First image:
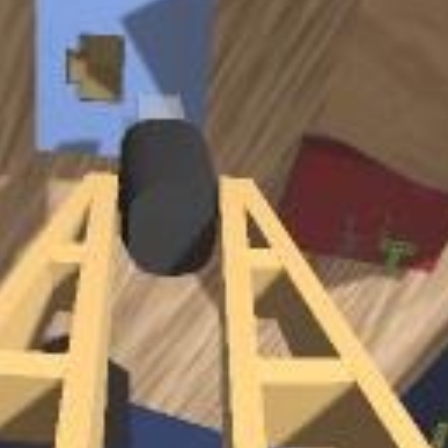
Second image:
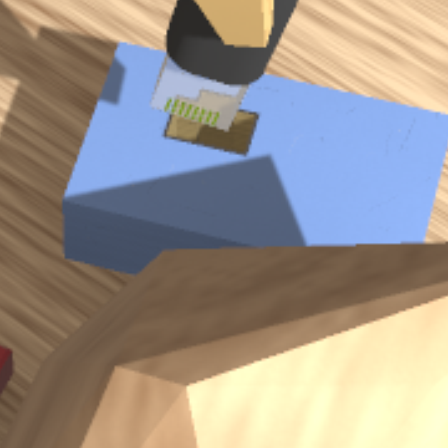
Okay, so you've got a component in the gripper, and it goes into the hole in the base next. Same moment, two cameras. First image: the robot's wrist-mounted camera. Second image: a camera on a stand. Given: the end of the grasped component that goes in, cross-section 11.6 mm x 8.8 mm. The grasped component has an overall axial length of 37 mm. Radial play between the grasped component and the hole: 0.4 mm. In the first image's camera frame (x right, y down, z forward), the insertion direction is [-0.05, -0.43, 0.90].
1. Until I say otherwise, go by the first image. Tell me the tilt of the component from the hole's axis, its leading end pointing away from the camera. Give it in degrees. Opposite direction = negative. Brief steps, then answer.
Leading end at [158, 131]
30 mm back along its center line: [168, 207]
If it were straight, that would be at [152, 247]
The difference has a component of 38.2 px toward the camera
At about 6.37 px/mm, that's 38.2 / 6.37 = 6.0 mm
Its tail end leans asin(6.0 / 30) = 12° that way, so its leading end points away from the camera
Final answer: 12

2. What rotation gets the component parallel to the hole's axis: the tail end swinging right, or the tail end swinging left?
left

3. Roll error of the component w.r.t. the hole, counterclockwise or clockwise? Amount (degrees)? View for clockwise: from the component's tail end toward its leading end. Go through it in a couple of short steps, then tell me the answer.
Across its leading end, its midline runs from [130, 131] to [185, 131]
Matched to the hole, that would run from [130, 130] to [185, 132]
So it's rolled about 2° counterclockwise
Final answer: counterclockwise, 2 degrees

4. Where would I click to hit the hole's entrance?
[101, 68]

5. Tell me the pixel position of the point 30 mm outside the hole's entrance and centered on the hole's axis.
[83, 155]

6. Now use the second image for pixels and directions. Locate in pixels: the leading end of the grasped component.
[193, 100]

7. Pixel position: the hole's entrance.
[211, 125]

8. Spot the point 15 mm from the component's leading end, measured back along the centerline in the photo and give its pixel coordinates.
[217, 44]

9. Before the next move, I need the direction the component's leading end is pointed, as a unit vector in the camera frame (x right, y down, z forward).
[-0.14, 0.37, 0.92]

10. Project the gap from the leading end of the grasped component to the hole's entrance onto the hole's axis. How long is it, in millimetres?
19.9 mm

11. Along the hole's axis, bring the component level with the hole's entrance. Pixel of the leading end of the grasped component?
[187, 181]

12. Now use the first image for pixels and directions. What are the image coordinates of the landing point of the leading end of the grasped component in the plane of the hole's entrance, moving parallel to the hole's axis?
[161, 76]

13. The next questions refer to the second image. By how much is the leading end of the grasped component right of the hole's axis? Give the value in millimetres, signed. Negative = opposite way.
-2.9

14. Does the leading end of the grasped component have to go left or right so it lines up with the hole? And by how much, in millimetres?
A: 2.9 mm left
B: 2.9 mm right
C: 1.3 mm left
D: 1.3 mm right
B

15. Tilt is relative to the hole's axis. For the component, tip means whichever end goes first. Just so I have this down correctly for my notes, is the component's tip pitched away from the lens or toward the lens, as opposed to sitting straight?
Away
